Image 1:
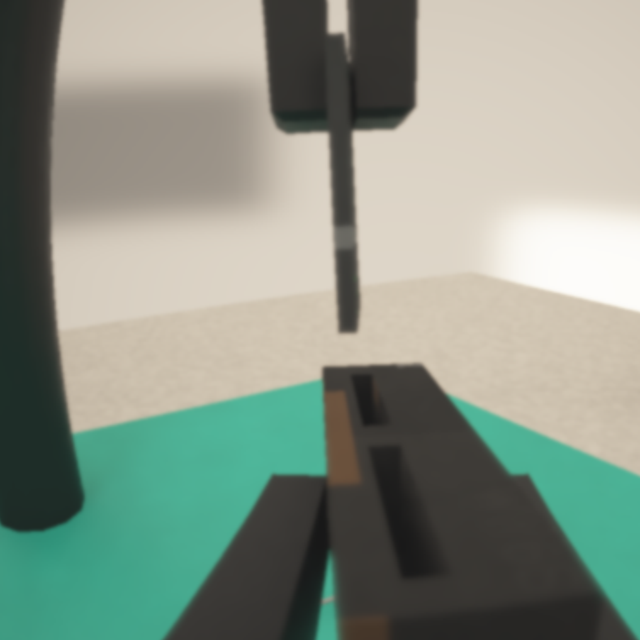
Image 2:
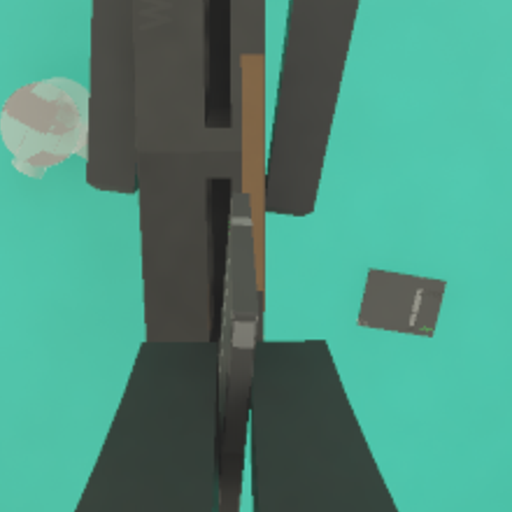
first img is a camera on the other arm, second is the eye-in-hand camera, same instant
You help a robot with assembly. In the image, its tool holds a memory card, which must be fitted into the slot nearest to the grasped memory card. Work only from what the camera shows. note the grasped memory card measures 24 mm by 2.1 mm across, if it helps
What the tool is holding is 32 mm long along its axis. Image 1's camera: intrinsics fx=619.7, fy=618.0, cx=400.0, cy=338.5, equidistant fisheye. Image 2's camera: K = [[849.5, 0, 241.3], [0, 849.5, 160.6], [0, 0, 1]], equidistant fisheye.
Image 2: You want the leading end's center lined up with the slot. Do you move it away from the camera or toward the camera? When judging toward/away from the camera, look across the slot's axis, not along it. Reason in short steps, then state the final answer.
Image 2: leading end at (233, 287), slot at (220, 269)
Image 1: leading end at (351, 317), slot at (368, 396)
Let g be the gap along the axis, d the offset away from image 2's camera, and s the offset to the right in image 2
s ≈ 1.8 mm
In image 2 it looks 2.0 mm out along the axis: 0.38 g + 0.92 d - 0.02 s = 2.0
In image 1 it looks 9.7 mm out along the axis: 0.96 g + 0.26 d = 9.7
Solving: g = 10.7 mm, d = -2.2 mm
Final answer: away
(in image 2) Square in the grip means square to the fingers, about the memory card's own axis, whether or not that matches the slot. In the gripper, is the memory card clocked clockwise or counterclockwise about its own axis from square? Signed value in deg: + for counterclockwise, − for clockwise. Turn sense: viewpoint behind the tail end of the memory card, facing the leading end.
-5
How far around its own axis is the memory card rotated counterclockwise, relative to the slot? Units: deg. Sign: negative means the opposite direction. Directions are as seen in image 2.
-5
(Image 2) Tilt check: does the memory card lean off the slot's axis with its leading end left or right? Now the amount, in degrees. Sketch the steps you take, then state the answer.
Leading end at (233, 287)
30 mm back along its center line: (234, 425)
If it were straight, that would be at (223, 424)
The difference has a component of 10.8 px right
At about 11.46 px/mm, that's 10.8 / 11.46 = 0.9 mm
Its tail end leans asin(0.9 / 30) = 2° that way, so its leading end points left
Final answer: left, 2°
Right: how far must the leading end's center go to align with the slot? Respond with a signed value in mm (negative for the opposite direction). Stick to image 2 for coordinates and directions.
-1.8
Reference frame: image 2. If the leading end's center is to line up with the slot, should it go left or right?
left
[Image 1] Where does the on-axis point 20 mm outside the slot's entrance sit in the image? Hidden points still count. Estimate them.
(365, 241)
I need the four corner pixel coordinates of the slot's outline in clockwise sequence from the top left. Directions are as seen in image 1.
(350, 374), (372, 373), (392, 425), (362, 426)
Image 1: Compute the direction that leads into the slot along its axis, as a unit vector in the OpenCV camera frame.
[0.01, 0.98, 0.17]
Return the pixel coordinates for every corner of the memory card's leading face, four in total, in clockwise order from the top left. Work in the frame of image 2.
(231, 191), (249, 192), (234, 375), (217, 374)
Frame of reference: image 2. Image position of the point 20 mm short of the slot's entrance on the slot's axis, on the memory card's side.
(212, 338)
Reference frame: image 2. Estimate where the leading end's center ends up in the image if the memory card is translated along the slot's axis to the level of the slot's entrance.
(235, 255)
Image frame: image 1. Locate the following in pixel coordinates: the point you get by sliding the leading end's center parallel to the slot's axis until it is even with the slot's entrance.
(353, 401)
